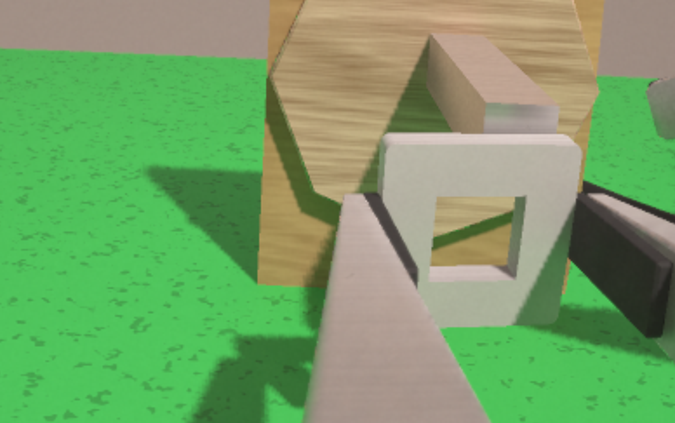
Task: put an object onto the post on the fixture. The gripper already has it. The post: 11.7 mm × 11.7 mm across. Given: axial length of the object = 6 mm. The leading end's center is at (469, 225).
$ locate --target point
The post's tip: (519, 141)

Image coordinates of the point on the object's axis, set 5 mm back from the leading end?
(476, 238)

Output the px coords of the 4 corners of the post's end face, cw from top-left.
(486, 102), (559, 105), (550, 178), (478, 176)

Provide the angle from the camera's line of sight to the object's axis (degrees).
27

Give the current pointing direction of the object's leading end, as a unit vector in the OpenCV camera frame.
[0.00, -0.26, 0.97]

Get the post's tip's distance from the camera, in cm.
14.8 cm

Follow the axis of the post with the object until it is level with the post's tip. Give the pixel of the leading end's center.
(467, 222)

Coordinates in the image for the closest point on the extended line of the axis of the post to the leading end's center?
(521, 143)

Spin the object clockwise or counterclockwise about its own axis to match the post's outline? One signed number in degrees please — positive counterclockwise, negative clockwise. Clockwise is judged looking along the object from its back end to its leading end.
-1

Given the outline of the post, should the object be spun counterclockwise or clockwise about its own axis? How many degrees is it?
1° clockwise

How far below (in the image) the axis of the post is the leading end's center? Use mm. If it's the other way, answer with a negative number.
13

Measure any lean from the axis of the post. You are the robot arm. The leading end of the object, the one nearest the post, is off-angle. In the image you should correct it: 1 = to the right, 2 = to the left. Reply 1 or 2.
1

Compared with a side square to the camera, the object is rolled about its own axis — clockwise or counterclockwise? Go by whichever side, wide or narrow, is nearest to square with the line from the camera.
Clockwise
